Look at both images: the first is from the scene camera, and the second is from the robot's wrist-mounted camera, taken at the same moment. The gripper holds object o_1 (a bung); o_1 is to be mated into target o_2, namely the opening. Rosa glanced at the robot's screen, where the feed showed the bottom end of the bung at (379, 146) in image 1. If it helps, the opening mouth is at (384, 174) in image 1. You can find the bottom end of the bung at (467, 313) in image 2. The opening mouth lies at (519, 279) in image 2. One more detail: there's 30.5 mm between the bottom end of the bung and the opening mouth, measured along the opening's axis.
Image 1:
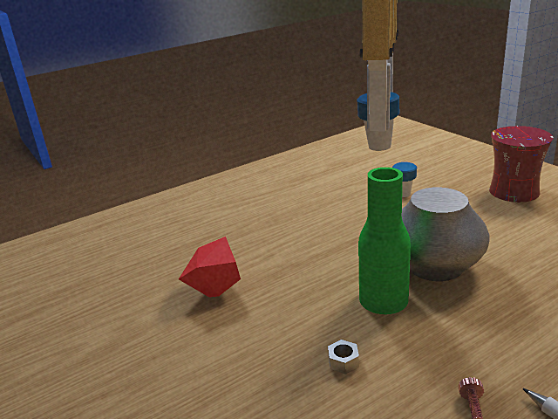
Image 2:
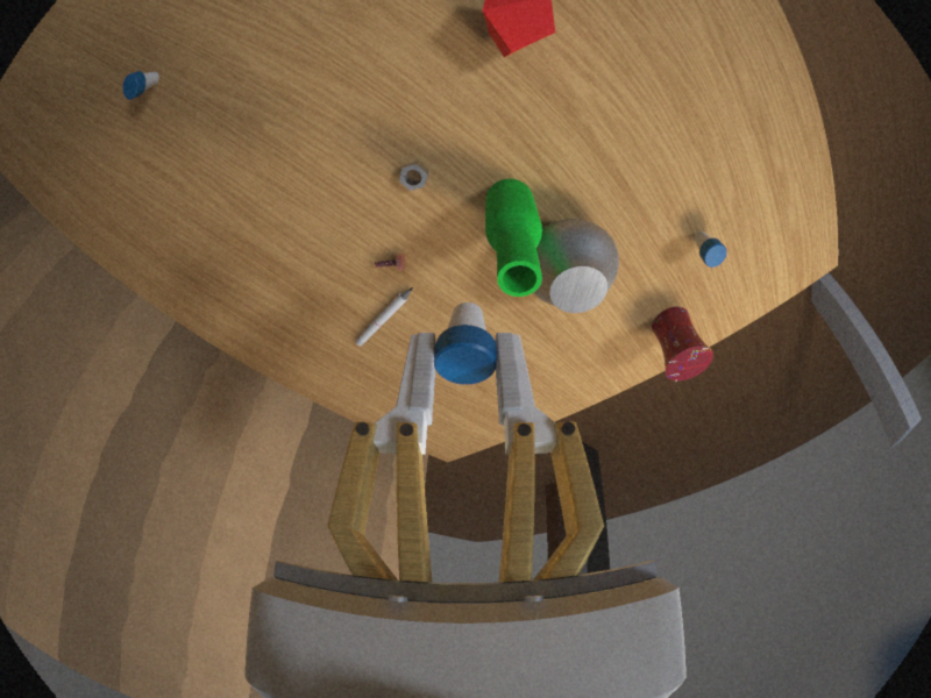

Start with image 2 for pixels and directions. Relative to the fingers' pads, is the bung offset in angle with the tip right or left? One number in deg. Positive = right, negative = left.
2
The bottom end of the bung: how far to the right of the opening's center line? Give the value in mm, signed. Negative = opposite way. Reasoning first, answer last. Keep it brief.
Tip at (467, 313), opening at (519, 279)
Gap along the axis ≈ 30.5 mm
Pushed straight in, it lands at (470, 274)
Its miss has a component of 49.2 px left
Scale that way ≈ 1.91 px/mm
Offset = 49.2 / 1.91 = 25.8 mm
So: -25.8
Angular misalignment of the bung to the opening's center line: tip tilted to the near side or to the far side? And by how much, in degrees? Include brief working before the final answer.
If it were straight, the bung would be seen about 43° from end-on
It's seen about 40° from end-on
Its tail end leans 43 - 40 = 3° to the near side, so its tip points to the far side
So: far side, 3°
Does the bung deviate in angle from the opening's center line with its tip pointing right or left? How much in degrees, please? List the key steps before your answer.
Tip at (467, 313)
30 mm back along its center line: (465, 363)
If it were straight, that would be at (463, 365)
The difference has a component of 1.6 px right
At about 2.53 px/mm, that's 1.6 / 2.53 = 0.6 mm
Its tail end leans asin(0.6 / 30) = 1° that way, so its tip points left
So: left, 1°
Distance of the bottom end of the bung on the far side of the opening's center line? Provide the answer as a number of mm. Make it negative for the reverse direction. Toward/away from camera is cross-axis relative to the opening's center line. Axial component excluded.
-3.6
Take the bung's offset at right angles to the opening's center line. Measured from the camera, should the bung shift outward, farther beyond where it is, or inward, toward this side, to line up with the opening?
Outward
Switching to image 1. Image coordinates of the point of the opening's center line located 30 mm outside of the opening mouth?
(385, 132)
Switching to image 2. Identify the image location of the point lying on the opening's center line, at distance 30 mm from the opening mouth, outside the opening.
(523, 318)
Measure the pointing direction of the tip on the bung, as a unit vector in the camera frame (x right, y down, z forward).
[0.04, -0.72, 0.69]
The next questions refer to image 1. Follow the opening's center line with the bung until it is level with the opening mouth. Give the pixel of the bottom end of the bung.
(379, 191)
